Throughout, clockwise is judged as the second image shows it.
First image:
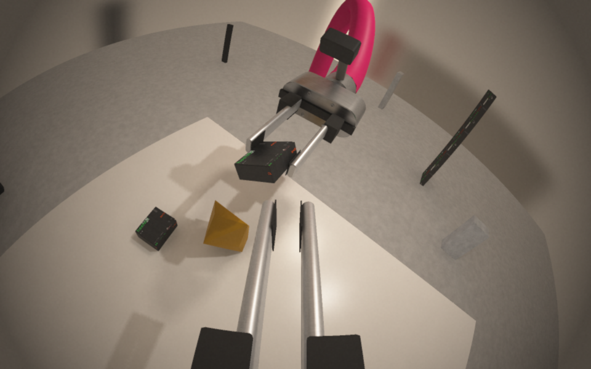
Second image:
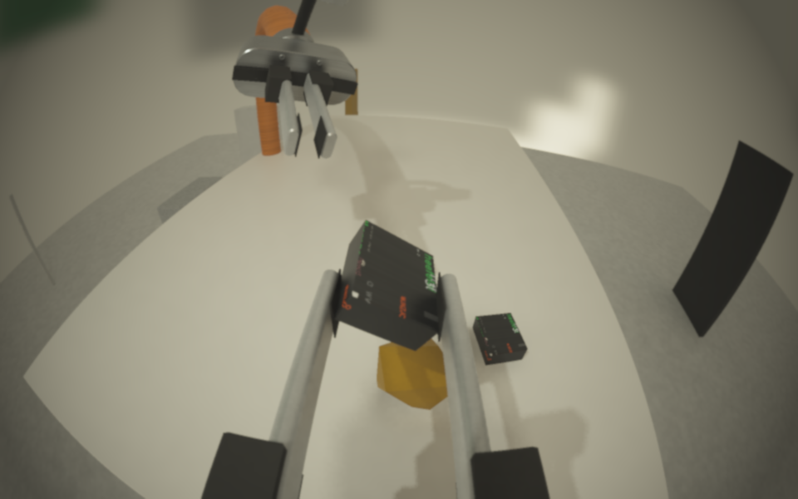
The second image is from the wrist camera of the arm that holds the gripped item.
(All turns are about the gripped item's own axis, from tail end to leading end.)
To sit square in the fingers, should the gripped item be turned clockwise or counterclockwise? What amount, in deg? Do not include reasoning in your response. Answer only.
31° counterclockwise
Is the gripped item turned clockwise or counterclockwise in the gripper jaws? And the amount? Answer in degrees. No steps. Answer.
31° clockwise
